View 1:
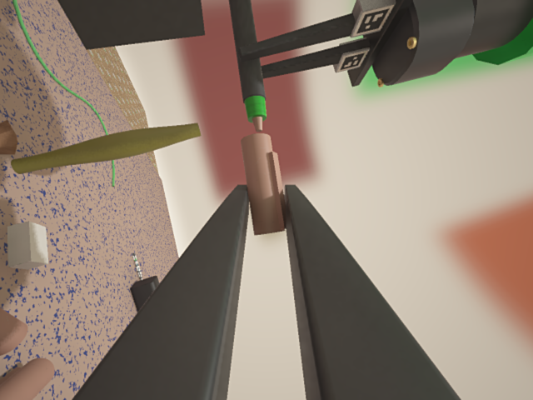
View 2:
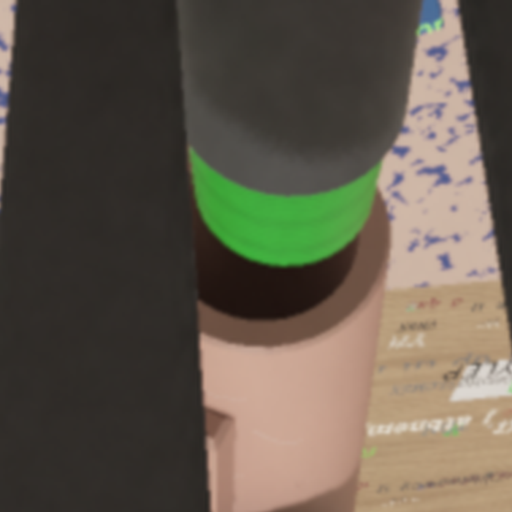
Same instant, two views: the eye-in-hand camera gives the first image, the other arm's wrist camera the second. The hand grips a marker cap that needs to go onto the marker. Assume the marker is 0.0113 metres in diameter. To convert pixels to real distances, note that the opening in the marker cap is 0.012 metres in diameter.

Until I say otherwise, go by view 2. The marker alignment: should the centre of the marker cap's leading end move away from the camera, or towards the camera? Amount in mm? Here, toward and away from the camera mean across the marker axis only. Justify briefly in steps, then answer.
View 2: leading end at (261, 230), marker at (281, 235)
View 1: leading end at (255, 139), marker at (259, 130)
Let g be the gap along the axis, d the offset away from view 2's camera, and s the offset to the right in view 2
s ≈ -1.2 mm
In view 2 it looks -0.2 mm out along the axis: 0.44 g - 0.9 d - 0.01 s = -0.2
In view 1 it looks 3.9 mm out along the axis: 0.93 g + 0.04 d + 0.37 s = 3.9
Solving: g = 4.6 mm, d = 2.5 mm
=> Towards, 2.5 mm
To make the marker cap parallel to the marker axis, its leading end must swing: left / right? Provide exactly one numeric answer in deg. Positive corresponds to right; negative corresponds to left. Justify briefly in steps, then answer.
Leading end at (261, 230)
30 mm back along its center line: (254, 417)
If it were straight, that would be at (252, 416)
The difference has a component of 1.5 px right
At about 14.05 px/mm, that's 1.5 / 14.05 = 0.1 mm
Its tail end leans asin(0.1 / 30) = 0° that way
=> 0
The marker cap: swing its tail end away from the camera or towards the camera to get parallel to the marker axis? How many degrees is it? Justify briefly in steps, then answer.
Leading end at (261, 230)
30 mm back along its center line: (254, 417)
If it were straight, that would be at (252, 416)
The difference has a component of 1.8 px towards the camera
At about 13.32 px/mm, that's 1.8 / 13.32 = 0.1 mm
Its tail end leans asin(0.1 / 30) = 0° that way
=> 0°
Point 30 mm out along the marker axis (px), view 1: (267, 185)
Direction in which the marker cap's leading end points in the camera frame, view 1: [-0.15, -0.98, 0.11]
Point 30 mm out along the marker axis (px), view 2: (269, 425)
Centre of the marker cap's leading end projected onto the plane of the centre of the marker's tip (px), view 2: (262, 197)
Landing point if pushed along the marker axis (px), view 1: (254, 130)
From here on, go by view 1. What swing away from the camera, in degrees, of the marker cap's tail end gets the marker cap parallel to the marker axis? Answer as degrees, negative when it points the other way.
0
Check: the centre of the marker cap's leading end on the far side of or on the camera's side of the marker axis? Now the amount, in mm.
Camera's side, 0.9 mm
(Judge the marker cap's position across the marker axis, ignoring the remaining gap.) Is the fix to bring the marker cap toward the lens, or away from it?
Away from the lens, 0.9 mm.
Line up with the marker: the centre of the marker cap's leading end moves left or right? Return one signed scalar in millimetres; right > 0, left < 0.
2.5
